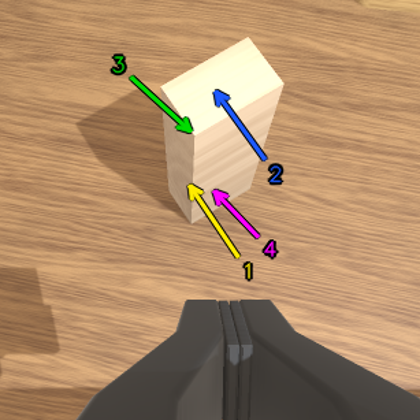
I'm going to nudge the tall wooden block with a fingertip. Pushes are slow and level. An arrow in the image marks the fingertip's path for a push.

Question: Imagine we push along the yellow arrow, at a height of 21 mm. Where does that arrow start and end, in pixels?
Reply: From (237, 256) to (190, 186)

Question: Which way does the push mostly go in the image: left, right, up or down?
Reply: up

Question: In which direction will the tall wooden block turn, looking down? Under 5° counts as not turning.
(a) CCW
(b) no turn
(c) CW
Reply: c
